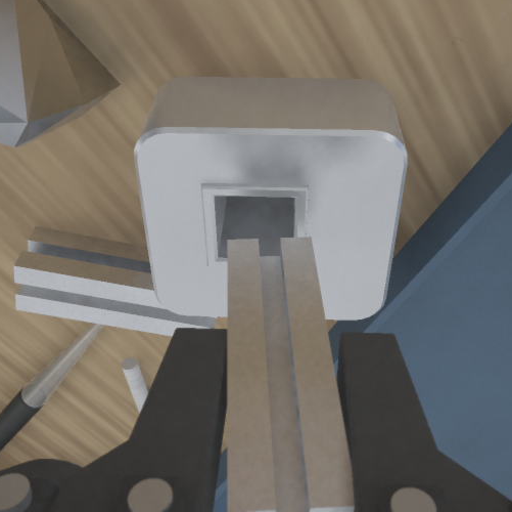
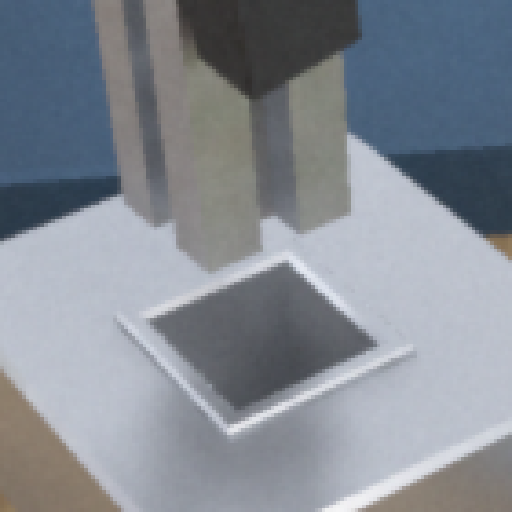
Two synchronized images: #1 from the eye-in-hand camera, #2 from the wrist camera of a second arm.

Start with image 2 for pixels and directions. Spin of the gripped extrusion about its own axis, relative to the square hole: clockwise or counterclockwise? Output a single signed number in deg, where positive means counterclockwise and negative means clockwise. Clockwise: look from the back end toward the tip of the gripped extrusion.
0
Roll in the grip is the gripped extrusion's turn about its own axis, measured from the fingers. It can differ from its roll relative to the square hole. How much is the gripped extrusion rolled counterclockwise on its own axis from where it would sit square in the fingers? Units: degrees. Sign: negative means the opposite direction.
0
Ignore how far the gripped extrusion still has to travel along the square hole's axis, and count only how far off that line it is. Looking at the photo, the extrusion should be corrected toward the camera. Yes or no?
Yes
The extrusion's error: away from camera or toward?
Away from the camera.
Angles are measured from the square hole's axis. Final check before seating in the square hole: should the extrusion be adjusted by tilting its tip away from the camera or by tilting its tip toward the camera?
It should be adjusted by tilting its tip 4° away from the camera.
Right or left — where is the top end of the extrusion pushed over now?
It is pushed over to the left.
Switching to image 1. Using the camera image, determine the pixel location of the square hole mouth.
(255, 230)
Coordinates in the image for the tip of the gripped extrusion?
(269, 269)
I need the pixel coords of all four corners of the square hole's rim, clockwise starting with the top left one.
(213, 197), (295, 199), (293, 261), (217, 259)
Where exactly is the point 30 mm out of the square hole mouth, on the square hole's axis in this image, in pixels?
(245, 345)
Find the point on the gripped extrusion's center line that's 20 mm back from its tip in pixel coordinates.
(276, 353)
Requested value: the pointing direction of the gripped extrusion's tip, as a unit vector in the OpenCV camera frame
[-0.05, -0.60, 0.80]
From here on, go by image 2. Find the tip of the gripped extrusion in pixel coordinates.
(236, 208)
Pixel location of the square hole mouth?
(262, 327)
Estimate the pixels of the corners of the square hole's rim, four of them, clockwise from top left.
(147, 314), (286, 255), (380, 340), (236, 406)
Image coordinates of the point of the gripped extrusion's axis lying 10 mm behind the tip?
(225, 108)
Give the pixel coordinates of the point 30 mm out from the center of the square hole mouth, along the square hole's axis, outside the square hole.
(250, 44)
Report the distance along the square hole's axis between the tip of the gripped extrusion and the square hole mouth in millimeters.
12 mm
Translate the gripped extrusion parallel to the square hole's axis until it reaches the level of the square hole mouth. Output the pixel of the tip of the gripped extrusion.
(241, 310)
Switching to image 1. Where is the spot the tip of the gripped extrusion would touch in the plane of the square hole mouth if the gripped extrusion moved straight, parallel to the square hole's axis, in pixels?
(271, 230)
